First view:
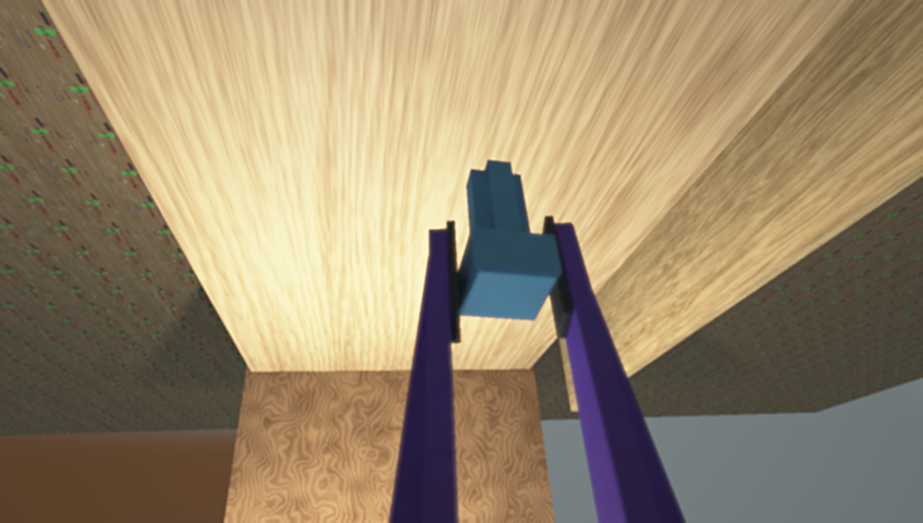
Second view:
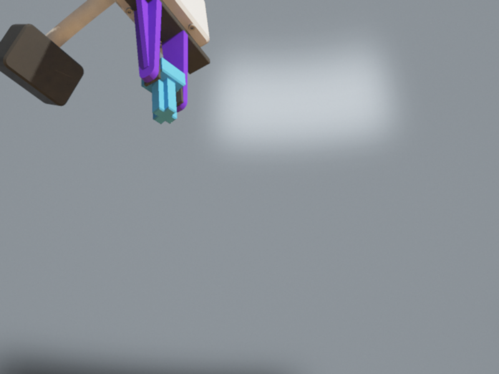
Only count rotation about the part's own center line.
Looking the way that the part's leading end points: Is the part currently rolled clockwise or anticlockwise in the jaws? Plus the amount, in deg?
clockwise, 12°

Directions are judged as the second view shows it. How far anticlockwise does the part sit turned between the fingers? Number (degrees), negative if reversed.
+12

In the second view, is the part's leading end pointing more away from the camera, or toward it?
toward

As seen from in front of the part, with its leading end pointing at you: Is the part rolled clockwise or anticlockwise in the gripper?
anticlockwise

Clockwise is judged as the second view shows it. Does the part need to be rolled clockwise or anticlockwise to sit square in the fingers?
clockwise
